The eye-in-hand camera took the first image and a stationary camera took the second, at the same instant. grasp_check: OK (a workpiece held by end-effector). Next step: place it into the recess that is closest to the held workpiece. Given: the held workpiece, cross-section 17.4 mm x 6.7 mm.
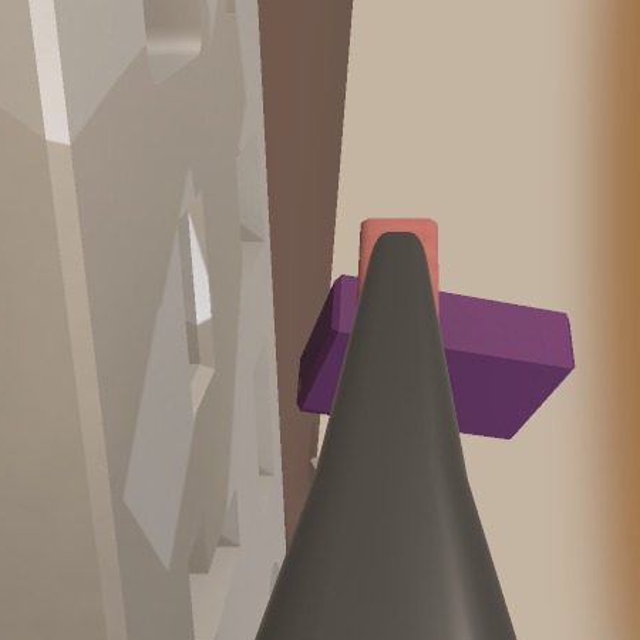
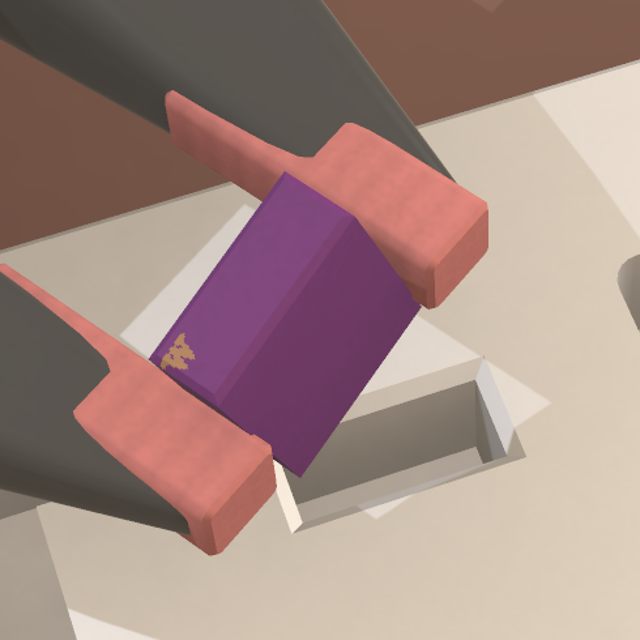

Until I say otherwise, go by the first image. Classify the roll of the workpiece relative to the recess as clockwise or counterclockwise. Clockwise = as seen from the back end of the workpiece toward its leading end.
counterclockwise

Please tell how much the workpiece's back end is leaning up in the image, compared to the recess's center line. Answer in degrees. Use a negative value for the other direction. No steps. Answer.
-8.9

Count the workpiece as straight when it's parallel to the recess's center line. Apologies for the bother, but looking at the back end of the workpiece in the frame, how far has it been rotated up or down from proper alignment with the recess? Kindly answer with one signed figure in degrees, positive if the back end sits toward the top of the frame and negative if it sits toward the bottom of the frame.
-8.9°

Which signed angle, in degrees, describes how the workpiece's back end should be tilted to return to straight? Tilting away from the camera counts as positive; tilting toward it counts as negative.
-15.5°

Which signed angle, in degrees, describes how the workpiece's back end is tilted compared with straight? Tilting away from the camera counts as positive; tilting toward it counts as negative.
+15.5°
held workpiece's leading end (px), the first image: (314, 344)
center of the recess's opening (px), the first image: (197, 301)
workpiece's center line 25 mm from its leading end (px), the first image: (534, 378)
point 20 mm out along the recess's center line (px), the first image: (387, 301)
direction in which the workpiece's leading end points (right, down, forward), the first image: [-0.95, -0.19, -0.24]
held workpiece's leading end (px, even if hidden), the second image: (331, 372)
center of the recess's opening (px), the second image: (389, 443)
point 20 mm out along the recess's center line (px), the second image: (381, 327)
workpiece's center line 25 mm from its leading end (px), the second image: (252, 288)
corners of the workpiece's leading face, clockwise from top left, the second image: (361, 277), (413, 311), (300, 469), (249, 434)
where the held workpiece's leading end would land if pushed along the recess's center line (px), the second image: (338, 441)
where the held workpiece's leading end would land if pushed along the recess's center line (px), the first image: (197, 344)

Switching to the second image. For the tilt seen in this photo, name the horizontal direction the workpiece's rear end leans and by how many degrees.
Left, 11.6°
